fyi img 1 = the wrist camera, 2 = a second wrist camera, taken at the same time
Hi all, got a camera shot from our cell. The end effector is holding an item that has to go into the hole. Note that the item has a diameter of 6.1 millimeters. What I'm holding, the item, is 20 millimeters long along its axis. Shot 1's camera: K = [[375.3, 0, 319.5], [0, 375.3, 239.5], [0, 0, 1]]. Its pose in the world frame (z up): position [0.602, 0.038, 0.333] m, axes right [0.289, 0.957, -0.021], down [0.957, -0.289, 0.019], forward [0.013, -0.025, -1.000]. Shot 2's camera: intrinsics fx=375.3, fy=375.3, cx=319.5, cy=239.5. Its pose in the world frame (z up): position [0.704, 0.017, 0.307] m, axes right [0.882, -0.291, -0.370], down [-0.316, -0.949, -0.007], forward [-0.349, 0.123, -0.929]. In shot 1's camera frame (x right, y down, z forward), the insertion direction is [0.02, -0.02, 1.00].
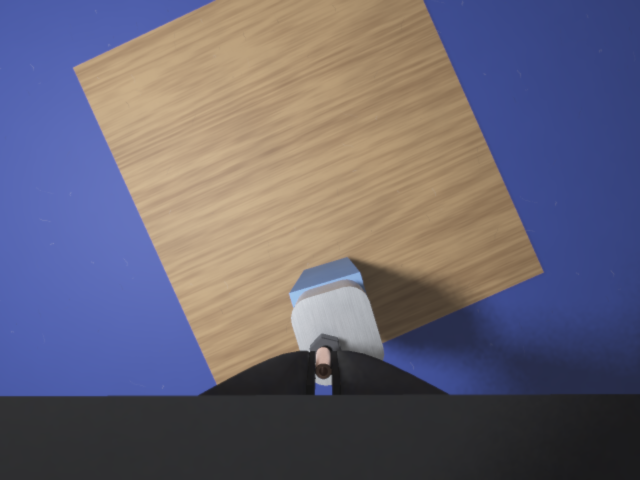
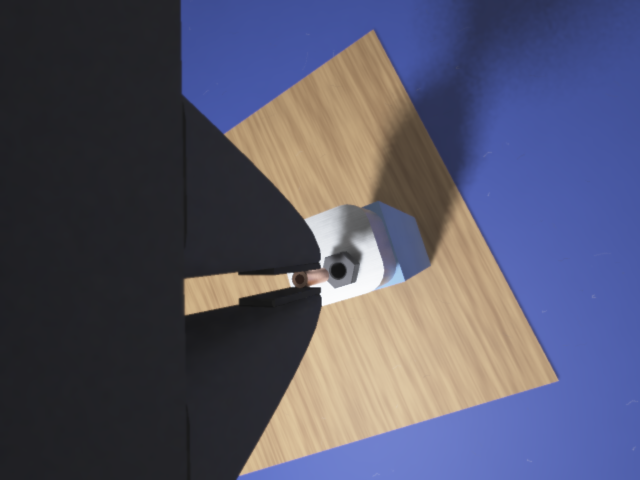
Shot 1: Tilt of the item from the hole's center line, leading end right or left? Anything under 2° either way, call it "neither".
neither
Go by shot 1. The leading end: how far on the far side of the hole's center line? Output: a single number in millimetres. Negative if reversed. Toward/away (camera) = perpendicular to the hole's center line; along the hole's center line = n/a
-3
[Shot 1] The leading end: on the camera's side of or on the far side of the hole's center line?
camera's side
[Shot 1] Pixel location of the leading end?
(323, 354)
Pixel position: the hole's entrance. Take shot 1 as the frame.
(326, 353)
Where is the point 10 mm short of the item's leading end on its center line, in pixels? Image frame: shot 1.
(323, 362)
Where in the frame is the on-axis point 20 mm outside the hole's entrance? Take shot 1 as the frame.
(325, 369)
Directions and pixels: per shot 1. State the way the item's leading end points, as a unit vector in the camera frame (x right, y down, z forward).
[0.01, -0.02, 1.00]
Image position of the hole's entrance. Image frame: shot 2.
(337, 270)
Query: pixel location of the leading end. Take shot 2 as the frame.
(321, 275)
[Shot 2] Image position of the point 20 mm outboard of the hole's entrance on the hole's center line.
(319, 274)
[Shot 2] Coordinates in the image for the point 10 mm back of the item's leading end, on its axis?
(311, 277)
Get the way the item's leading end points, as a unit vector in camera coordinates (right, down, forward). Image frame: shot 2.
[0.37, 0.02, 0.93]
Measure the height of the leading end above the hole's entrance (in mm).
11
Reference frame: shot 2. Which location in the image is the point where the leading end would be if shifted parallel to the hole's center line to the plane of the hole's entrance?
(331, 273)
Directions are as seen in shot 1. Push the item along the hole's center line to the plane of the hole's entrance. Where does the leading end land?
(323, 346)
